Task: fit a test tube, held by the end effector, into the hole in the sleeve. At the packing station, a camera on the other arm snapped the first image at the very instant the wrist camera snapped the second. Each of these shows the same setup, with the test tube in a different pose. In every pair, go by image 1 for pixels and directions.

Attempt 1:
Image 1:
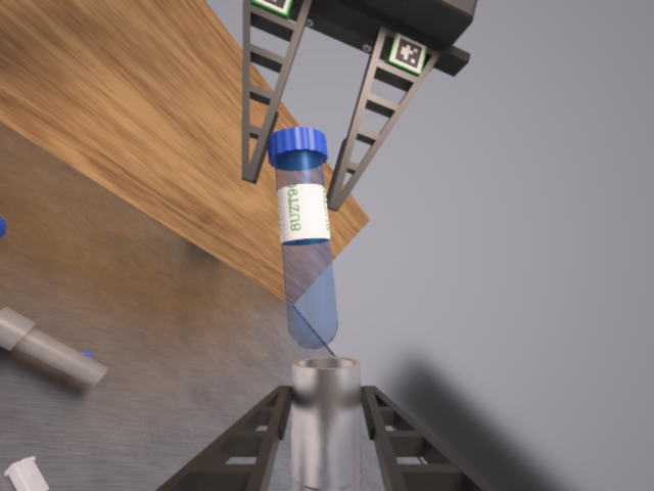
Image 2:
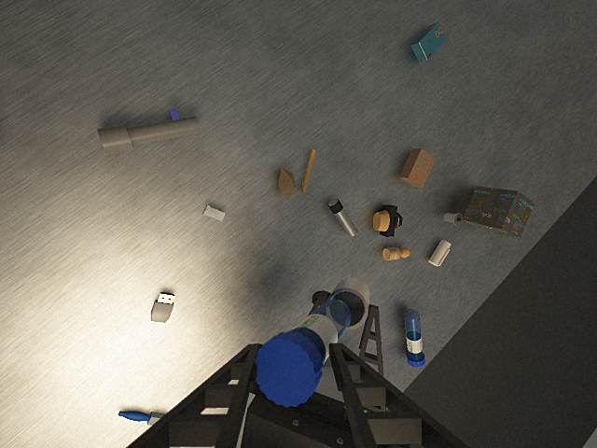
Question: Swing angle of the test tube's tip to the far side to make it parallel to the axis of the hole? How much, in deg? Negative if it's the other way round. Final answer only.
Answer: -1
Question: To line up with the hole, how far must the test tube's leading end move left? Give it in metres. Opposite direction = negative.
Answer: -0.0048
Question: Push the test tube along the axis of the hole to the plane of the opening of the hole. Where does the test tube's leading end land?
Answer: (315, 362)
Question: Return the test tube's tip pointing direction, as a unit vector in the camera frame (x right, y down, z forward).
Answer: [0.10, 0.99, -0.12]
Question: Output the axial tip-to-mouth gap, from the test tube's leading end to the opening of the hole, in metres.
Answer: 0.0057 m

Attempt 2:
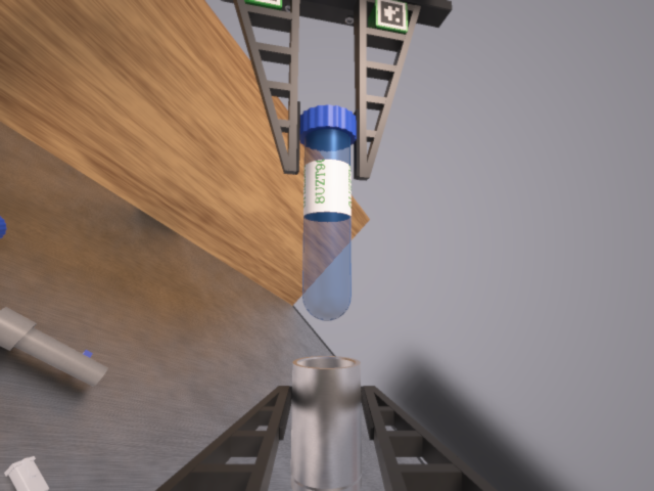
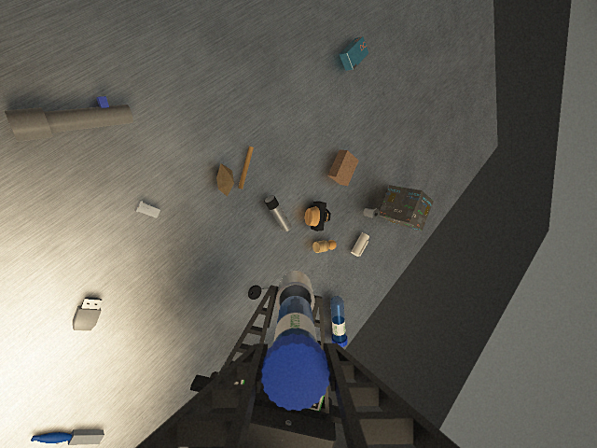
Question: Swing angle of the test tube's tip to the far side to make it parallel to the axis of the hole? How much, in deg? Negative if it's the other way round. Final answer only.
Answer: 0
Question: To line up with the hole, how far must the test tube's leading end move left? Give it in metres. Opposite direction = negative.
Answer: 0.0000
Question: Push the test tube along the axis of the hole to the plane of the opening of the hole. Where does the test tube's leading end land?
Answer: (326, 361)
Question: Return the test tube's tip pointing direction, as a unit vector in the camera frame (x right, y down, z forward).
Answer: [0.00, 0.99, -0.14]
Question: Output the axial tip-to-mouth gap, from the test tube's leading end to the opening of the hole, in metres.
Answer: 0.0173 m

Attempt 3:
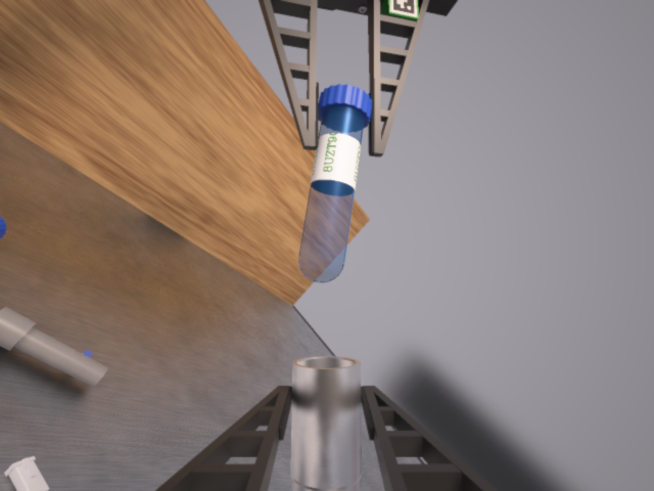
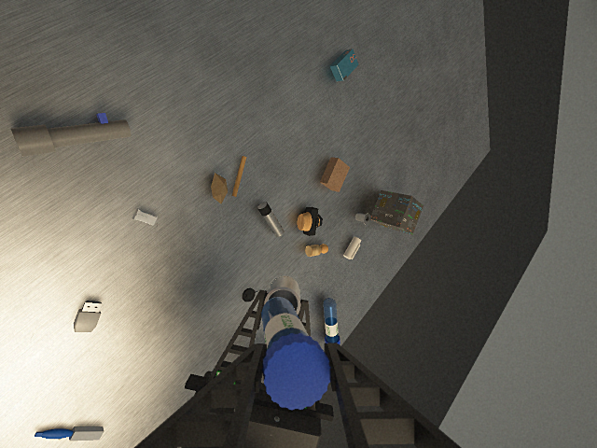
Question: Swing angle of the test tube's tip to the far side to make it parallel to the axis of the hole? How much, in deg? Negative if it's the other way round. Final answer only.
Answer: 2
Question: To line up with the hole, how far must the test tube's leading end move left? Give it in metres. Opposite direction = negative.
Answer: -0.0039
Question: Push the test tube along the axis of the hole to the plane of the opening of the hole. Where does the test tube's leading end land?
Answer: (317, 359)
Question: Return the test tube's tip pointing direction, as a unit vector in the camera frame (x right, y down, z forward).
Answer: [-0.15, 0.97, -0.18]
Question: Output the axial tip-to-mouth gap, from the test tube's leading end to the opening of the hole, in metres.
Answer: 0.0340 m

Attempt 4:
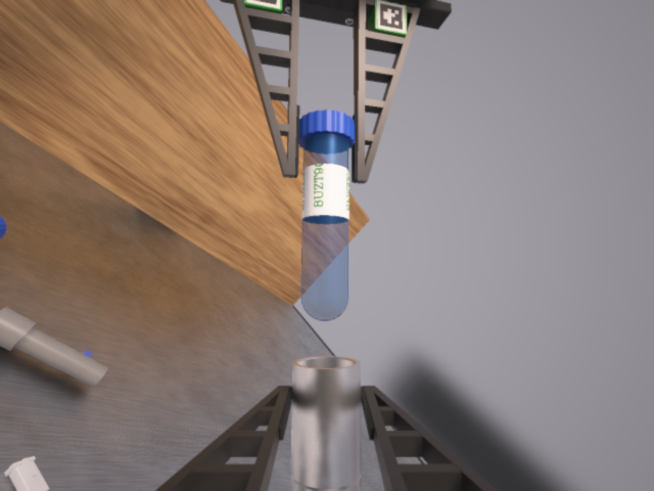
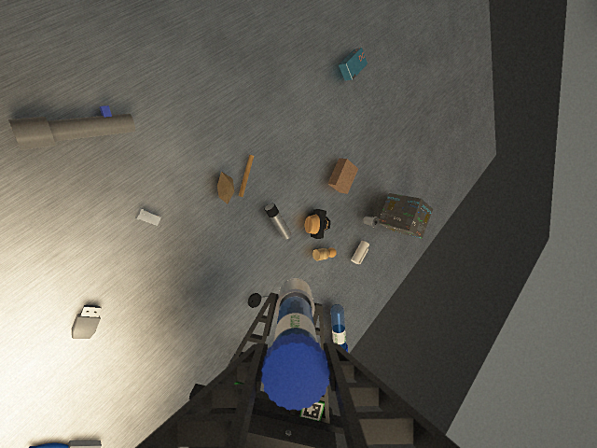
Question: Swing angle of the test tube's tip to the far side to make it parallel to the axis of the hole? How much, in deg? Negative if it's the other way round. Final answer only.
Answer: -1
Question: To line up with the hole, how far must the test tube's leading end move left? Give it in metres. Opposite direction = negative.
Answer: -0.0010
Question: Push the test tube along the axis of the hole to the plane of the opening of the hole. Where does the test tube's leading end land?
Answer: (324, 360)
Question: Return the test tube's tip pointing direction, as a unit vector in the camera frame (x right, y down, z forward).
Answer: [-0.01, 0.99, -0.13]
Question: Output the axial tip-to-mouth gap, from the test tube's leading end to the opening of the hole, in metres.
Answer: 0.0168 m
